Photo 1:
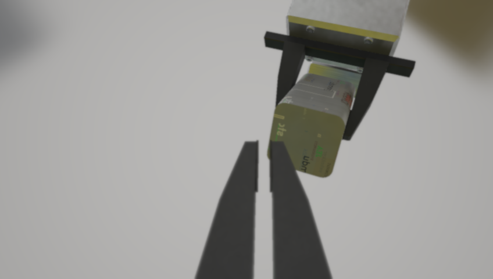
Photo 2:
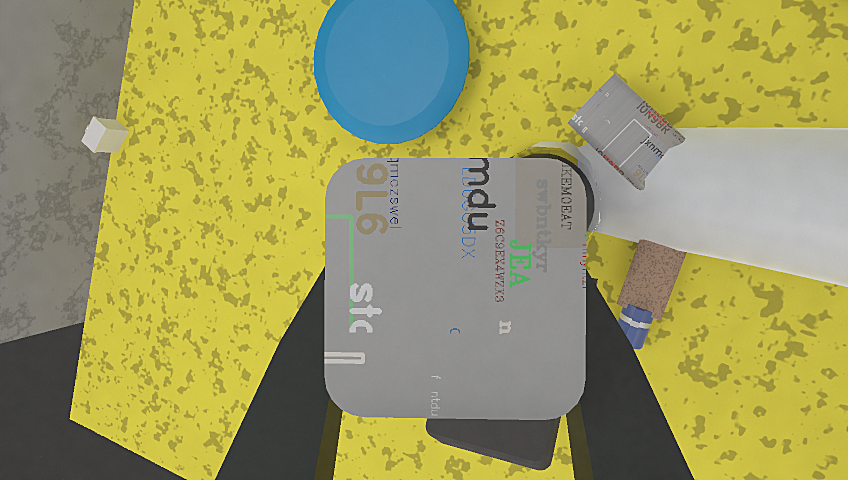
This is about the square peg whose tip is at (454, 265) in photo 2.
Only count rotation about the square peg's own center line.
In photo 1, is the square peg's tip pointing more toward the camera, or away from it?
toward
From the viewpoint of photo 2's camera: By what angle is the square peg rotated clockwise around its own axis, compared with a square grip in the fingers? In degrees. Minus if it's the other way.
0
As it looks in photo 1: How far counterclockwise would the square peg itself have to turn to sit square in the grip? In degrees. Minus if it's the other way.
0
